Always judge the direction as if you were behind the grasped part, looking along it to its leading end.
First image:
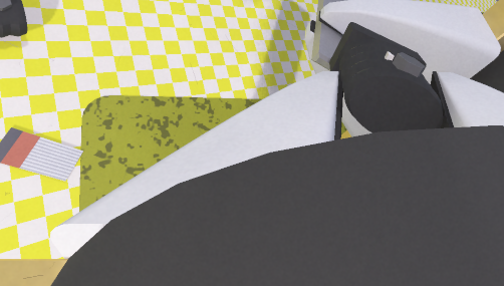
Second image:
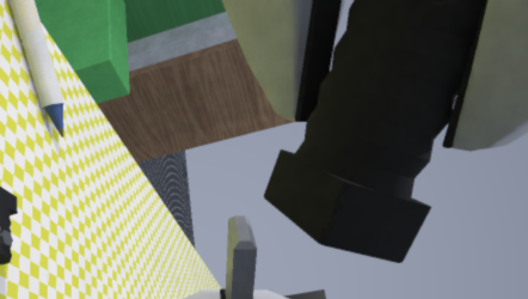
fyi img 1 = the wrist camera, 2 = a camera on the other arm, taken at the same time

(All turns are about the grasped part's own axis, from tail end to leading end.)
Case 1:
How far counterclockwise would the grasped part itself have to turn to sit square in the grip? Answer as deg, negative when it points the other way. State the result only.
26
